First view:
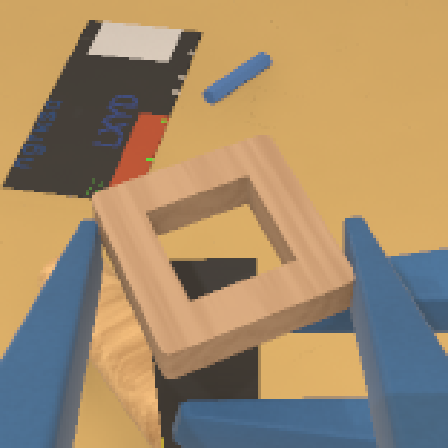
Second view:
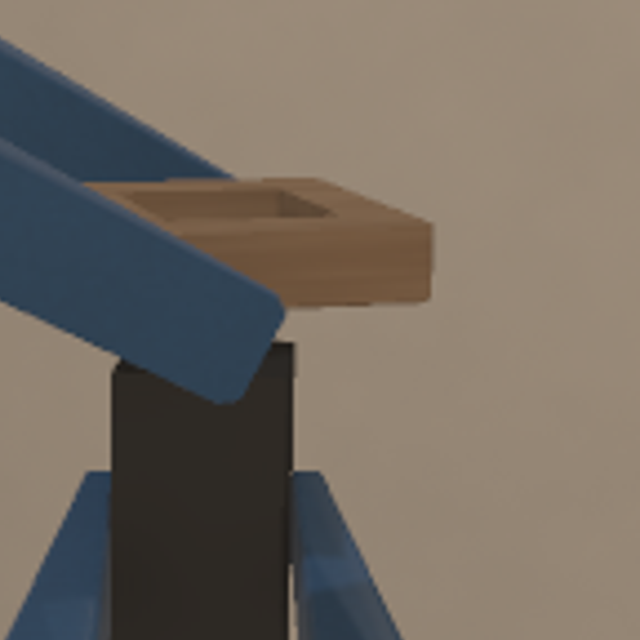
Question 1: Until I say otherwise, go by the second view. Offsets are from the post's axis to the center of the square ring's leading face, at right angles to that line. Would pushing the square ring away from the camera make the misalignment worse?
No
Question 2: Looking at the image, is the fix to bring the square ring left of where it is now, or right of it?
The fix is to bring it left.
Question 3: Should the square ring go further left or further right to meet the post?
left
